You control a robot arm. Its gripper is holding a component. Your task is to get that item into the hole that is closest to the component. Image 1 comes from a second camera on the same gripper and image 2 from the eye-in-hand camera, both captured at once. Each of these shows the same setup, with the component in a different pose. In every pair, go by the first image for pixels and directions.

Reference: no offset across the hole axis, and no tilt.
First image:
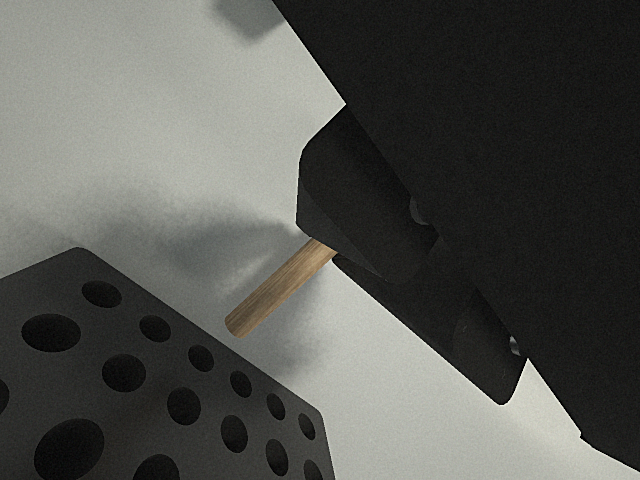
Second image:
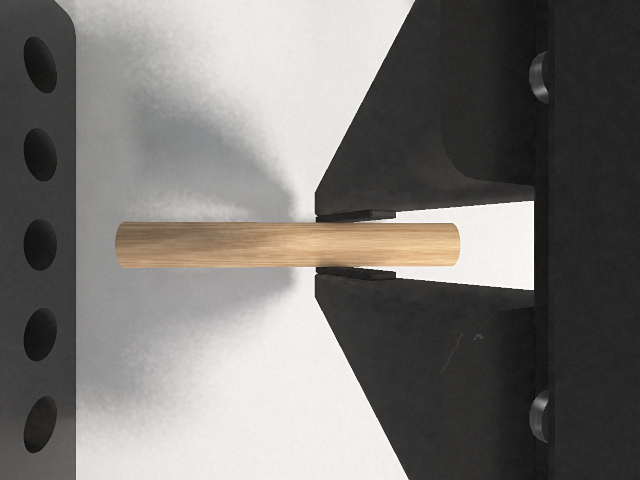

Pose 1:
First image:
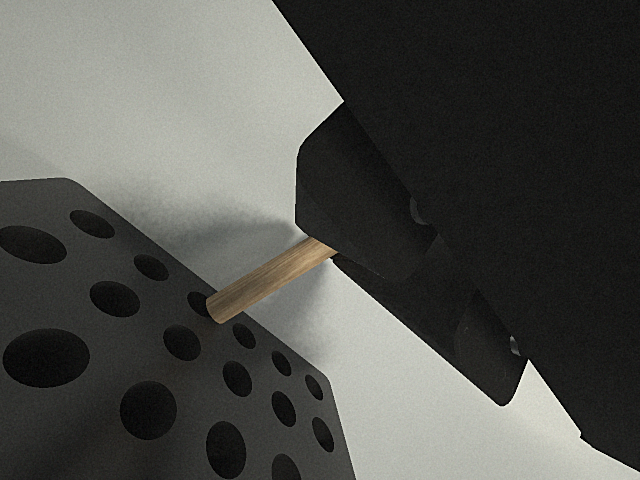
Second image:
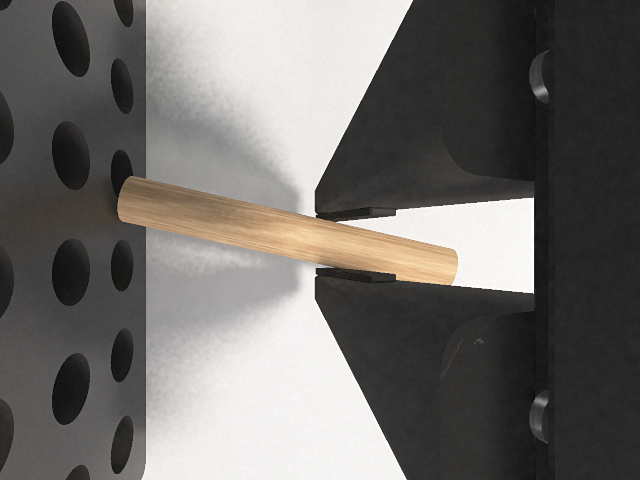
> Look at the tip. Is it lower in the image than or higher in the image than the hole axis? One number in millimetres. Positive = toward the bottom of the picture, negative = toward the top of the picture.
5.2
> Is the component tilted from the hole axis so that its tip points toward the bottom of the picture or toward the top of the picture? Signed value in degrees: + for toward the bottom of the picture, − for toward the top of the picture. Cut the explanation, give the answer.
-11.7
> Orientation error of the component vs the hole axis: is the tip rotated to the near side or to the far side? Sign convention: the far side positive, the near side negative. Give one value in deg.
-4.7
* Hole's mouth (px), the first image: (201, 304)
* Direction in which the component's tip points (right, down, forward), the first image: [-0.85, 0.52, -0.04]

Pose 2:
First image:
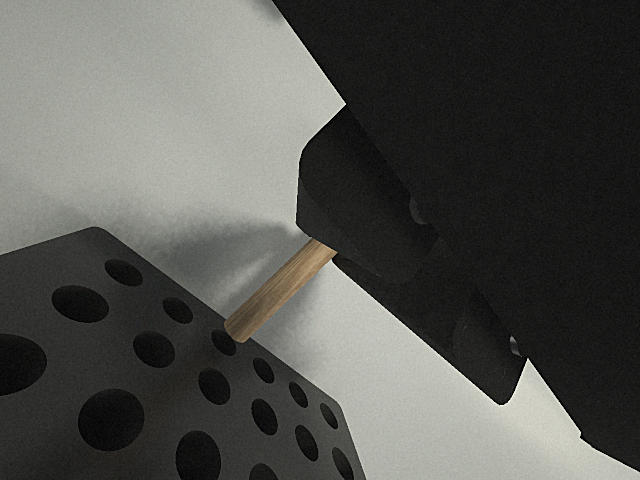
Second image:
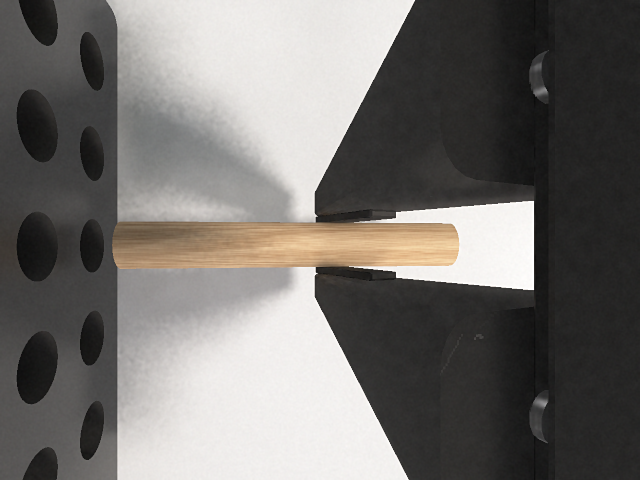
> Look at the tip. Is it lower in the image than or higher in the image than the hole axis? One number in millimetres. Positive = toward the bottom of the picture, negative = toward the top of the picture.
-0.2
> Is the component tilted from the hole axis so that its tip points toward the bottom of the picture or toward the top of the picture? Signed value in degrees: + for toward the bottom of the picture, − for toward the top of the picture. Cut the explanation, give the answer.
0.2
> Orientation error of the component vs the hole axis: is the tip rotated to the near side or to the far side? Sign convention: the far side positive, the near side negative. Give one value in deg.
-0.3
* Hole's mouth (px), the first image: (224, 342)
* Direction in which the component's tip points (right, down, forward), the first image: [-0.72, 0.69, 0.00]

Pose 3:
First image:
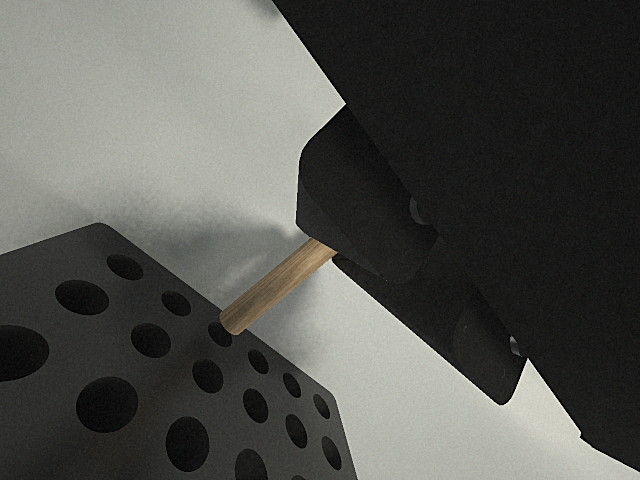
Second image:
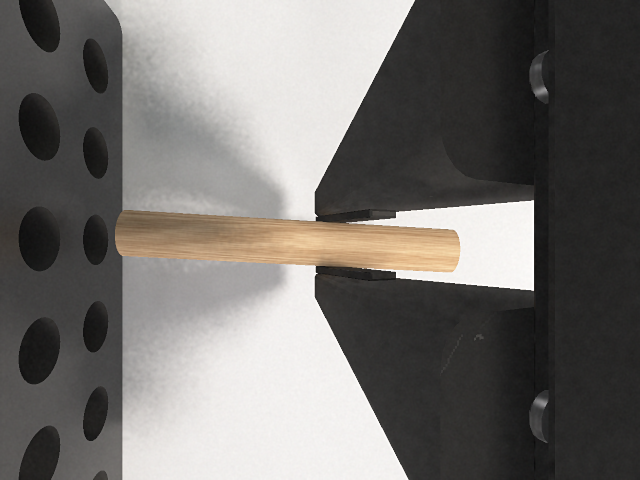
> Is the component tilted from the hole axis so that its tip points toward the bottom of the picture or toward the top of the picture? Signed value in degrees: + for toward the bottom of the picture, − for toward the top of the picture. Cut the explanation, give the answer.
-2.9
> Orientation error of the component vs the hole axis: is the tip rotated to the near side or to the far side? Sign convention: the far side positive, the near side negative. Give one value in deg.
-1.4
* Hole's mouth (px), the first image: (220, 334)
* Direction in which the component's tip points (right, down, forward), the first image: [-0.77, 0.64, 0.03]

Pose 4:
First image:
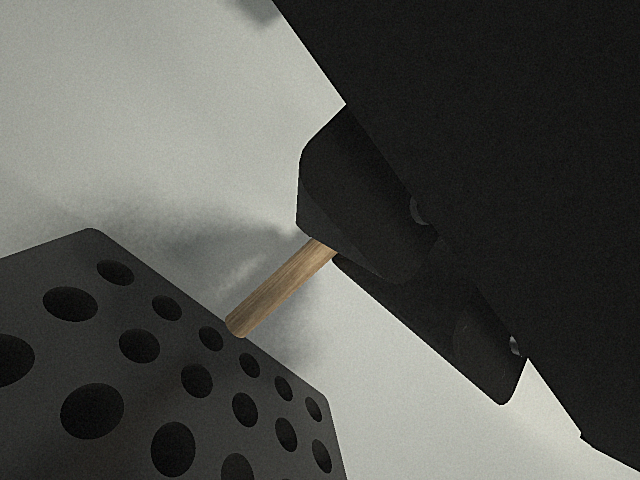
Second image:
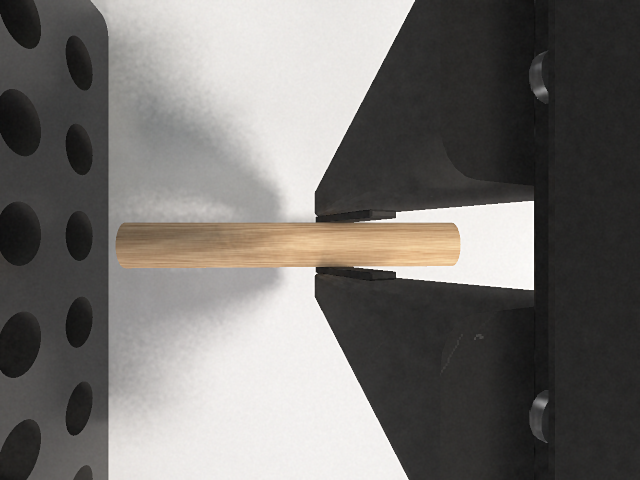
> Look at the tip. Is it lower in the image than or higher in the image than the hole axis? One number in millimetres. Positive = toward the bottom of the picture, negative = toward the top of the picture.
3.1
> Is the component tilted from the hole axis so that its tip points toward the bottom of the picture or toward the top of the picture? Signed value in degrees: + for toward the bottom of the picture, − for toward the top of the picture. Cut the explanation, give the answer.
-0.1
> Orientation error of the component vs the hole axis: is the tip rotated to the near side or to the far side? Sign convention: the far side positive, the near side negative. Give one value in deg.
0.6
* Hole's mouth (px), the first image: (211, 338)
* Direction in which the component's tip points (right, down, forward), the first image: [-0.74, 0.67, 0.07]
